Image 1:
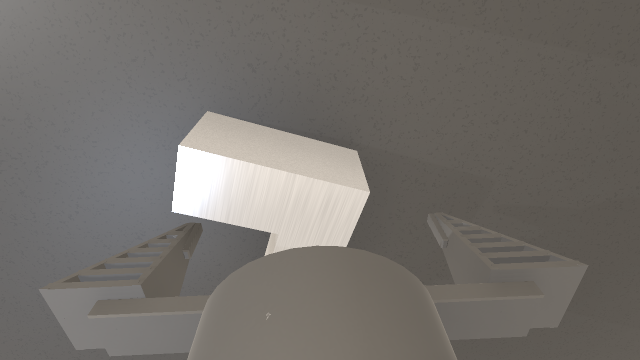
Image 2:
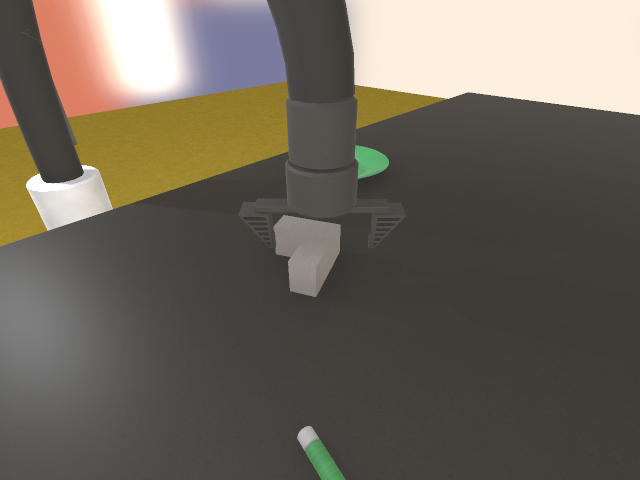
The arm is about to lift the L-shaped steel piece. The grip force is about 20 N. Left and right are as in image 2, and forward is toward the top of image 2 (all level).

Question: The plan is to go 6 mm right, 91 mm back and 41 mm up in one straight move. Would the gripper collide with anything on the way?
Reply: No.
